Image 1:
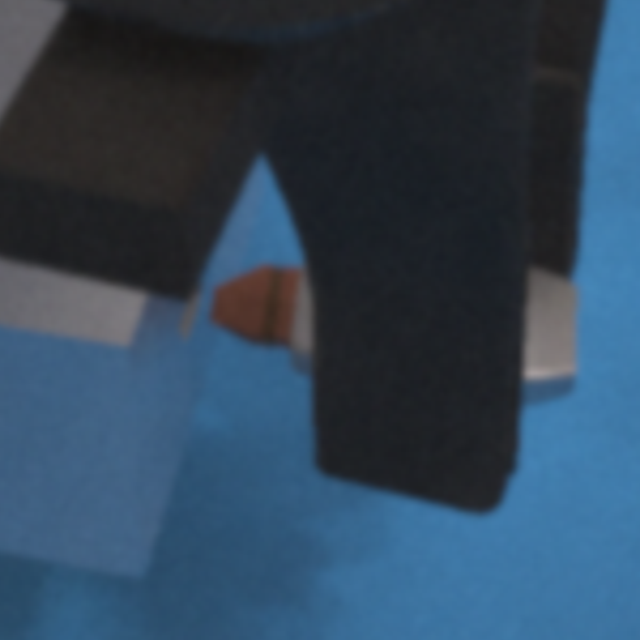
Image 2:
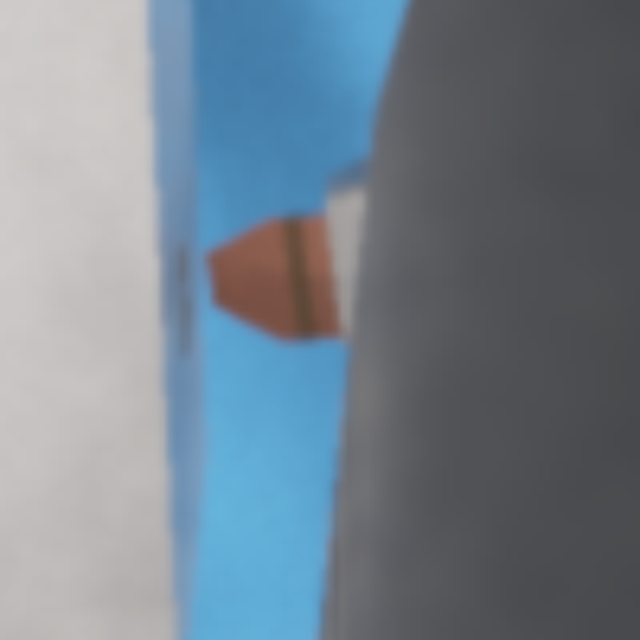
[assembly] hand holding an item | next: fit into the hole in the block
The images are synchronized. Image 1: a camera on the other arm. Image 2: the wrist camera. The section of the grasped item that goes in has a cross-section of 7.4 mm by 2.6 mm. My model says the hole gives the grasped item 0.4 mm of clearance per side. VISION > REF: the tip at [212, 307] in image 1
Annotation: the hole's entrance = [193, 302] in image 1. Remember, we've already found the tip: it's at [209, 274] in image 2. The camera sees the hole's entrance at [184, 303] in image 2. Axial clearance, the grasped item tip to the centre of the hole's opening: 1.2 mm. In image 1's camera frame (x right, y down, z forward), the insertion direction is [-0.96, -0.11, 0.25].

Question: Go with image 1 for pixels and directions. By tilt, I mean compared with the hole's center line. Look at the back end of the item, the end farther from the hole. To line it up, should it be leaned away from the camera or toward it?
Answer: Toward it

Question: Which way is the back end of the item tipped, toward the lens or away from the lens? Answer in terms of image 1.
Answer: Away from the lens

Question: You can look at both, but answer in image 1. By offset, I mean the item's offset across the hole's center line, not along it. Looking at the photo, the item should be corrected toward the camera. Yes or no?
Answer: Yes

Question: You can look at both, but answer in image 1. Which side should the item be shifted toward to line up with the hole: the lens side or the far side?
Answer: the lens side
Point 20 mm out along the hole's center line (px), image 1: [457, 345]
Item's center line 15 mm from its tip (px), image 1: [410, 324]
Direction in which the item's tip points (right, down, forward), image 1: [-0.98, -0.05, 0.17]
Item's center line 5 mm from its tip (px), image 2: [307, 266]
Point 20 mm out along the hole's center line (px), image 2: [578, 303]
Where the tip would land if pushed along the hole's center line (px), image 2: [185, 274]
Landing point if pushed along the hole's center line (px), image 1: [196, 305]
